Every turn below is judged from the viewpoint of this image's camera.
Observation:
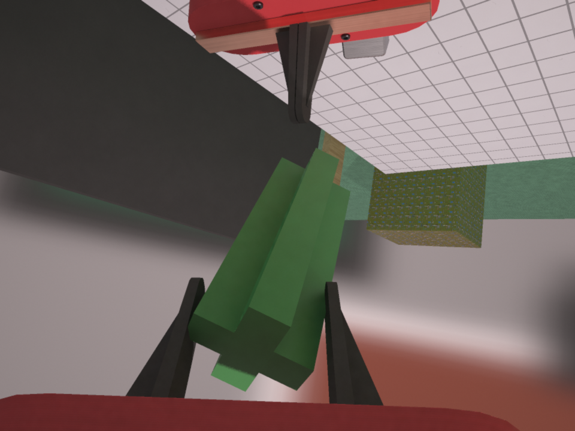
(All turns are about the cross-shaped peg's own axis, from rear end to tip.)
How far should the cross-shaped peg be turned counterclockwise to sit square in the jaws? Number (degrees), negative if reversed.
+22
